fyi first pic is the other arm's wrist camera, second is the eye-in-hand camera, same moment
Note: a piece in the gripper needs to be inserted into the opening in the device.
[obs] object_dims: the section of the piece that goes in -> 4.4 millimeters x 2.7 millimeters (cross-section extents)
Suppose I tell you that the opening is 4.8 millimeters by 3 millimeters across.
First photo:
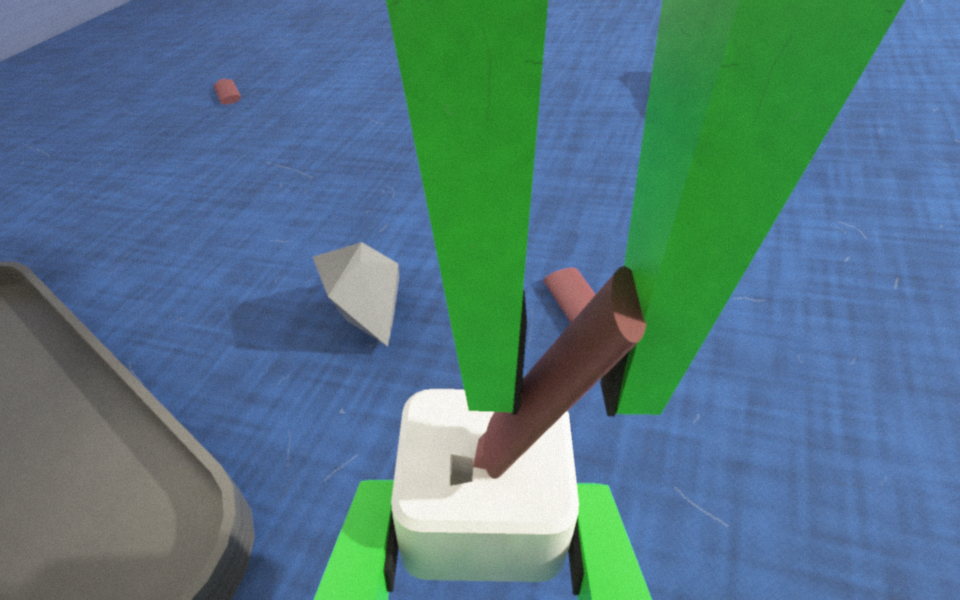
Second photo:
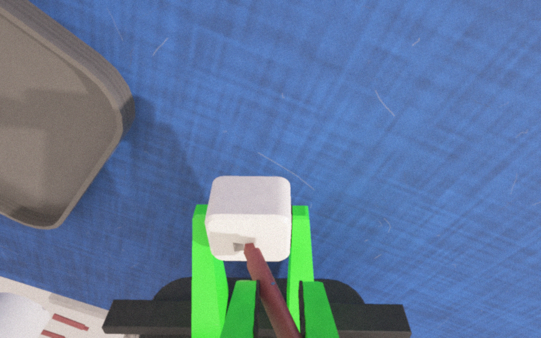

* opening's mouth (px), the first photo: (461, 469)
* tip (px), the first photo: (483, 457)
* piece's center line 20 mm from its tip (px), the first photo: (560, 375)
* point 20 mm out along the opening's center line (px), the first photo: (460, 373)
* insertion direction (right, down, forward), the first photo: [-0.01, 0.72, 0.69]
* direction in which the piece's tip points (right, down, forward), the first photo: [-0.43, 0.63, 0.65]
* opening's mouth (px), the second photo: (238, 247)
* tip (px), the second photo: (248, 246)
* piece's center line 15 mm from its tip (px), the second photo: (268, 291)
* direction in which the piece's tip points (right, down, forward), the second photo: [-0.40, -0.64, 0.66]
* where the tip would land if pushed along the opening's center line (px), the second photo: (248, 244)
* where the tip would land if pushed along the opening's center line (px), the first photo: (483, 460)
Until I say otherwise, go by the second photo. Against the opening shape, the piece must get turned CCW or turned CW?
CCW
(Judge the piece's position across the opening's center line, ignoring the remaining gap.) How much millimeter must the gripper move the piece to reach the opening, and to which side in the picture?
2.8 mm to the left
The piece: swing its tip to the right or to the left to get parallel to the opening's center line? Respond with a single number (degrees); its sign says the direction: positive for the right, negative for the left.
25
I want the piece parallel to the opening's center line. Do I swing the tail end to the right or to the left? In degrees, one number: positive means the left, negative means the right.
25
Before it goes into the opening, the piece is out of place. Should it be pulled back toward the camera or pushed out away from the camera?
Pushed out
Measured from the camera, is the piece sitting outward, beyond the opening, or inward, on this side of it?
Inward
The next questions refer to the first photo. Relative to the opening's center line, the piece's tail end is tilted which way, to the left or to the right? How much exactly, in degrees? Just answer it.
25 degrees right
